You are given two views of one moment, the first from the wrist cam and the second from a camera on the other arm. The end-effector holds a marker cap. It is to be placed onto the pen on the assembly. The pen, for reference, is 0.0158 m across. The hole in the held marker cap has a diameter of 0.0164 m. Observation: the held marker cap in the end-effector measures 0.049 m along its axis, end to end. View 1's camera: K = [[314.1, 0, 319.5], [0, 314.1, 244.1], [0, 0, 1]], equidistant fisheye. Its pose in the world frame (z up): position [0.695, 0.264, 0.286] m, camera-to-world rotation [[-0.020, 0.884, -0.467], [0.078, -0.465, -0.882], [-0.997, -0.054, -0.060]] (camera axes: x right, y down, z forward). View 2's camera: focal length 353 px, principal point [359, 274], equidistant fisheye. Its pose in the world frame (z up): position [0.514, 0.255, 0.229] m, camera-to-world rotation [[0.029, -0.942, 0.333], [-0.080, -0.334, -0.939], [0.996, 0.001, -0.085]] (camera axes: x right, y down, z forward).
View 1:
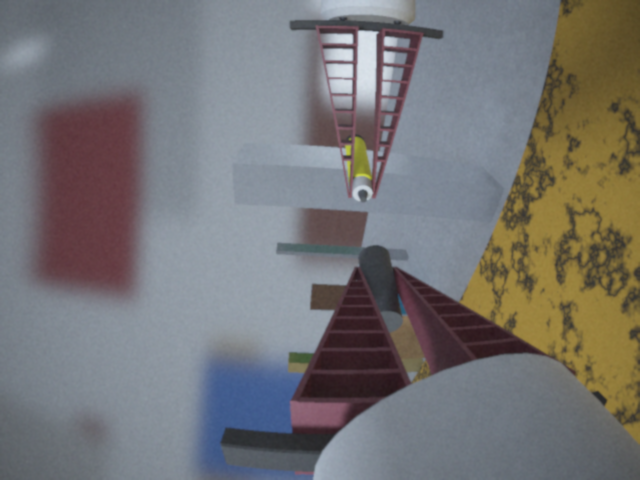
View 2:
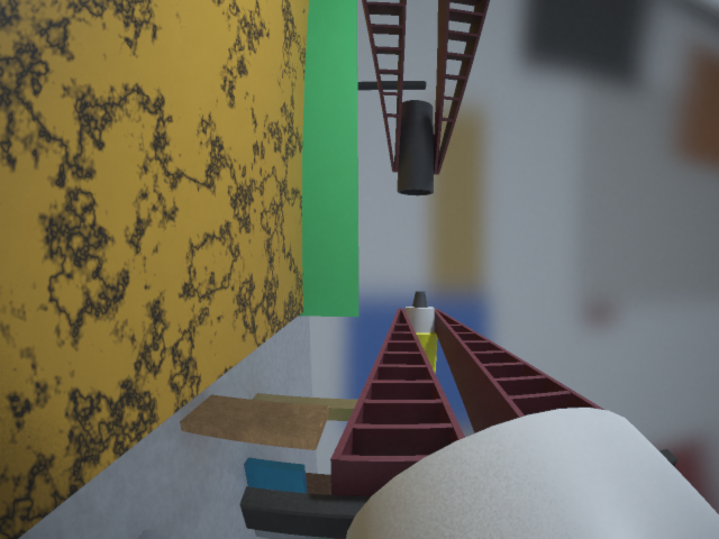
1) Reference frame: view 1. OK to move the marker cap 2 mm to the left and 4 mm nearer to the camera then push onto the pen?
Not yet. Tilt the marker cap's rear end 5° further from the camera, pivoting on its leading end. Then make that move, and guide it straight on.
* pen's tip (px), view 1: [363, 200]
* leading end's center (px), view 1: [374, 256]
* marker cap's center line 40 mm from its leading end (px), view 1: [381, 309]
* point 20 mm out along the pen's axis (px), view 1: [366, 218]
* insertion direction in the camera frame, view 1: [0.02, -0.71, 0.71]
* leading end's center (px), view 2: [415, 192]
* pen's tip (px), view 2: [420, 291]
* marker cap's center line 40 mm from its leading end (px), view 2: [415, 121]
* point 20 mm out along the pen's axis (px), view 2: [421, 251]
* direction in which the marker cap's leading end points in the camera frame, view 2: [-0.03, 1.00, 0.05]
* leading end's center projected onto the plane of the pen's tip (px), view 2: [414, 291]
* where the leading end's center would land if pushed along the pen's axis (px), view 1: [366, 204]
